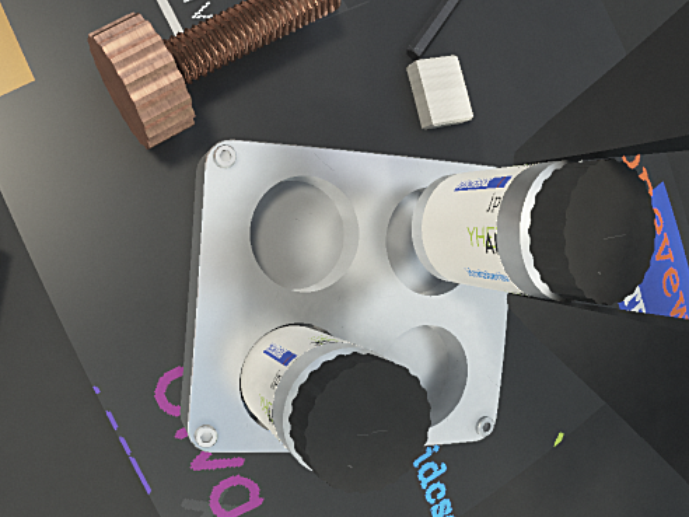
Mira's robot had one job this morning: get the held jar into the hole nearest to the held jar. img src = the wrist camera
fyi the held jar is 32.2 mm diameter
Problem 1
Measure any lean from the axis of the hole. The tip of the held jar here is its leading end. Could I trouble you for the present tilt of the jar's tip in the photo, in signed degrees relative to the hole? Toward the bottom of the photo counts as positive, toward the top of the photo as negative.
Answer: -3°
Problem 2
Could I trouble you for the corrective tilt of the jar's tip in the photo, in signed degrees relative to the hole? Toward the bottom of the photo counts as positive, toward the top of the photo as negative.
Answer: +3°
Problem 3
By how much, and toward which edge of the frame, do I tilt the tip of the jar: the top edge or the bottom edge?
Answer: 3° toward the bottom edge
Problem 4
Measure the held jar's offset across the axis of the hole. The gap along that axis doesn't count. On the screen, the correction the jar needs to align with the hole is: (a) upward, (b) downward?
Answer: (b) downward
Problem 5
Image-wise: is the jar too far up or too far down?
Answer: Too far up
